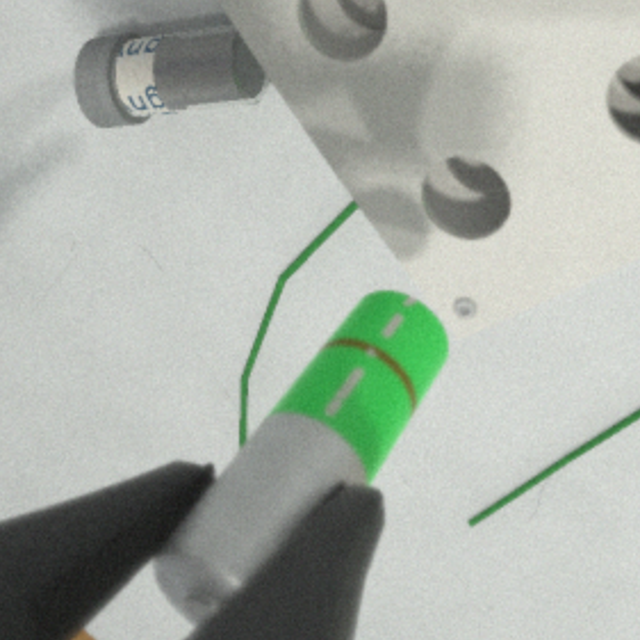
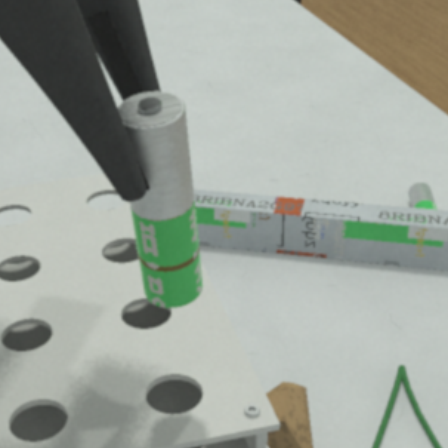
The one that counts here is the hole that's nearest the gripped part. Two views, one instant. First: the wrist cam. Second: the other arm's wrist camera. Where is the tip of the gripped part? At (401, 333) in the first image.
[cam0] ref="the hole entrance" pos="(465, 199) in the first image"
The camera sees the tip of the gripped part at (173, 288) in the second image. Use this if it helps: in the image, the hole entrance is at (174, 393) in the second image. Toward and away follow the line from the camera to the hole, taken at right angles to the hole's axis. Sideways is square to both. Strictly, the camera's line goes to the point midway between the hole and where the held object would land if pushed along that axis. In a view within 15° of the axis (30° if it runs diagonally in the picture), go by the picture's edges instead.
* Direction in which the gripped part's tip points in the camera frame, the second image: [0.12, 0.76, 0.64]
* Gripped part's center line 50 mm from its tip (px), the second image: (150, 108)
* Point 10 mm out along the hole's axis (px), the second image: (172, 364)
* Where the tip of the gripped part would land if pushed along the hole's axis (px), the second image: (179, 398)
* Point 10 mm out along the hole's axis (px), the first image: (451, 228)
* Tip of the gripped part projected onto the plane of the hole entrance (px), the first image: (458, 209)
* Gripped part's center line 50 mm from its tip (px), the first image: (211, 606)
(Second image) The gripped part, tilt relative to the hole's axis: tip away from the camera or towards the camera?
Away
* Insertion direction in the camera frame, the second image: [0.07, 0.84, 0.54]
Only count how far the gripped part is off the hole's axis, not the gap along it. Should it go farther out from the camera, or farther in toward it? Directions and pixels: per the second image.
Farther out from the camera, 1.9 mm.
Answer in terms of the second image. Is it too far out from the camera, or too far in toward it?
Too far in toward the camera, 1.9 mm.
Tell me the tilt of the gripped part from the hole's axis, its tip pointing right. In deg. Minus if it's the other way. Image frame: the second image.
3
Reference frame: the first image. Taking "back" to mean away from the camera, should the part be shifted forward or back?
forward
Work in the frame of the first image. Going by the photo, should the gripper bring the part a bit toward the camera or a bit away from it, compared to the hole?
A bit toward the camera, 2.4 mm.
